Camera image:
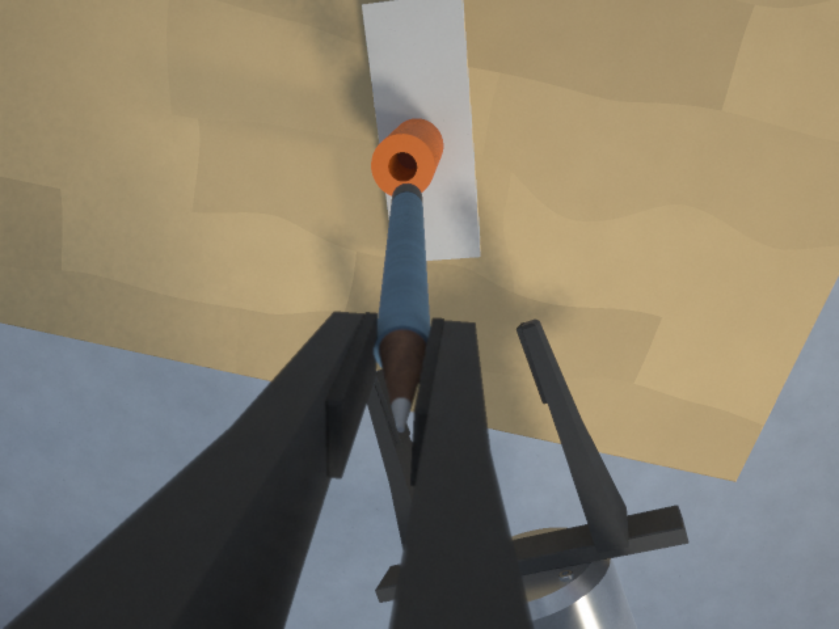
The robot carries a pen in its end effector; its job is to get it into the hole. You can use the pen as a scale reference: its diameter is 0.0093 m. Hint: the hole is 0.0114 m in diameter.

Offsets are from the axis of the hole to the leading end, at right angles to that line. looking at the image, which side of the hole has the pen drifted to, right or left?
right
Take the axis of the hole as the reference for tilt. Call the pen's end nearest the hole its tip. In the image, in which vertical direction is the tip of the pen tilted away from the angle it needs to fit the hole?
Up
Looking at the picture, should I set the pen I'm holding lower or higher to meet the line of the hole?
lower
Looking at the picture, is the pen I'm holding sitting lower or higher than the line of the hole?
higher
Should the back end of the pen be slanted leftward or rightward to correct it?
It should be slanted leftward.
